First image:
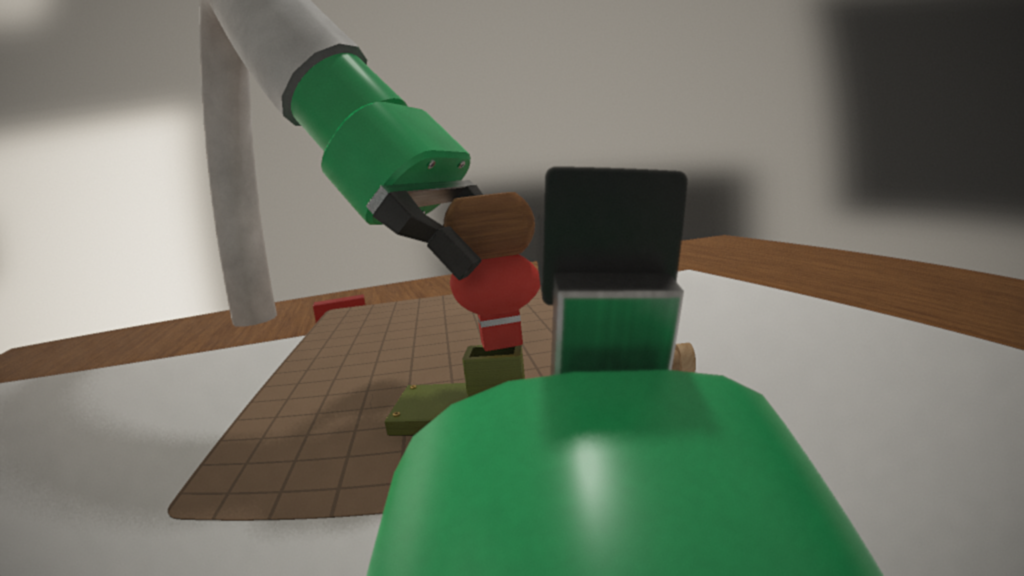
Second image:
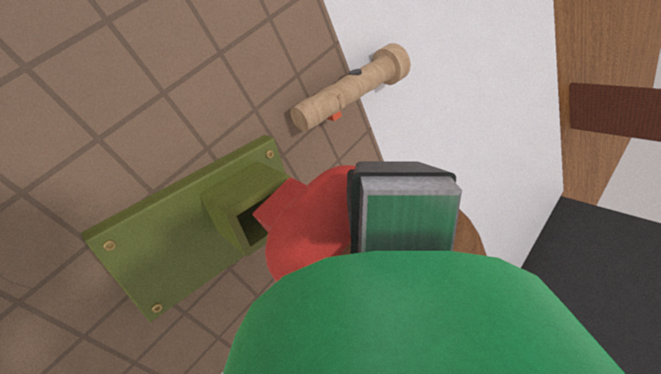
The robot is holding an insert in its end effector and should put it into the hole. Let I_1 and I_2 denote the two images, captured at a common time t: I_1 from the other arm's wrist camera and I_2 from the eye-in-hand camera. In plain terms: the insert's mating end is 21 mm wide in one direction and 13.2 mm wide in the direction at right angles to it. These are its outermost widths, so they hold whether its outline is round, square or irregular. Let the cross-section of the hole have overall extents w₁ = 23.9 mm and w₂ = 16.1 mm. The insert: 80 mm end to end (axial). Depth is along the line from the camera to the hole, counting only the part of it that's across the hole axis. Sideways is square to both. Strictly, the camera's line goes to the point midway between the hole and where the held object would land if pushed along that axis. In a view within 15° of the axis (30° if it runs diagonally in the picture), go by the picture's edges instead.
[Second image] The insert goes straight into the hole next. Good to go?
Not yet. Roll the insert 15 degrees clockwise, as seen from its rear end. Move the insert 6 mm toward the bottom of the picture. Then push it straight in.

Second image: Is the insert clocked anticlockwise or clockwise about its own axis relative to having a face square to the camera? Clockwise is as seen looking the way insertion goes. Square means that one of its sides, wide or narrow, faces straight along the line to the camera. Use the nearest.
clockwise

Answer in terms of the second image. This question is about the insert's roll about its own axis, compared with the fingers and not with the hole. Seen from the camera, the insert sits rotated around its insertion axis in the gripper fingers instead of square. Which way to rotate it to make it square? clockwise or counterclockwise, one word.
clockwise
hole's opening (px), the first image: (492, 350)
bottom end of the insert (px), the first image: (501, 344)
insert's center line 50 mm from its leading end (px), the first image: (490, 253)
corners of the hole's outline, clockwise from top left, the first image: (473, 347), (515, 344), (514, 354), (468, 357)
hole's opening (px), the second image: (268, 215)
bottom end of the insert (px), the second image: (279, 205)
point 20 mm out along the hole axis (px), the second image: (297, 234)
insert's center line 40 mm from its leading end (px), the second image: (346, 247)
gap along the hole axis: 2 mm
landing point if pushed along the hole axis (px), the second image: (275, 203)
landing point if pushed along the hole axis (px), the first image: (502, 348)
